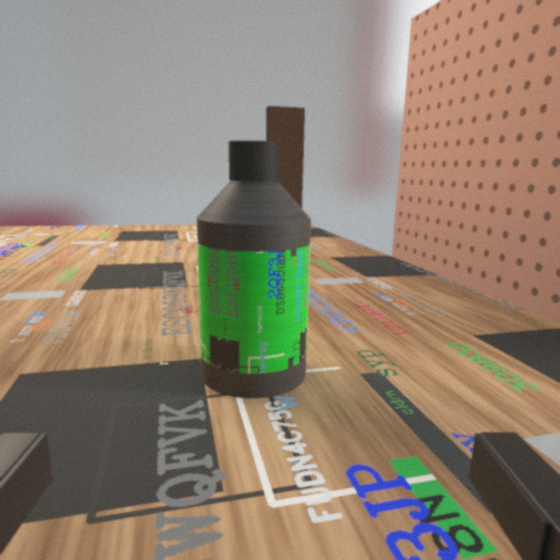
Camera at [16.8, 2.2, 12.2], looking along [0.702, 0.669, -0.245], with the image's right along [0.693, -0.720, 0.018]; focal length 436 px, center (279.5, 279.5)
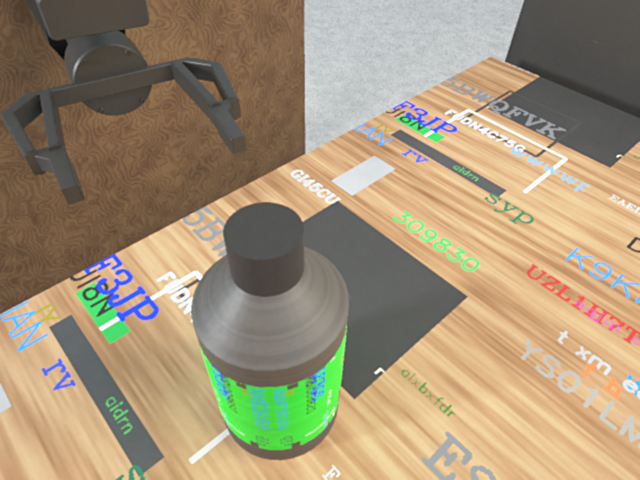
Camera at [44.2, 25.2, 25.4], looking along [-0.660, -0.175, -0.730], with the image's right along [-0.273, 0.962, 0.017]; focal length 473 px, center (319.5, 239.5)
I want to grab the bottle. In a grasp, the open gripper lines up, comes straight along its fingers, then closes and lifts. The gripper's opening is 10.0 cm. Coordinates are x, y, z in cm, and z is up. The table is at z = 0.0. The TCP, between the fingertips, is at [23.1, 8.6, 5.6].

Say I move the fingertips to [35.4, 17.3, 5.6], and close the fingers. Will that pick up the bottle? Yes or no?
No

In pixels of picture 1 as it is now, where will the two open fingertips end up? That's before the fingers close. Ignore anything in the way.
[226, 288] and [401, 290]

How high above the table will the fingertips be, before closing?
5.6 cm

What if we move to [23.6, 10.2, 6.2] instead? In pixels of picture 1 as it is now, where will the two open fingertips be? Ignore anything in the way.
[45, 400] and [421, 400]

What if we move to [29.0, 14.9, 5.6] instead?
[142, 326] and [376, 328]
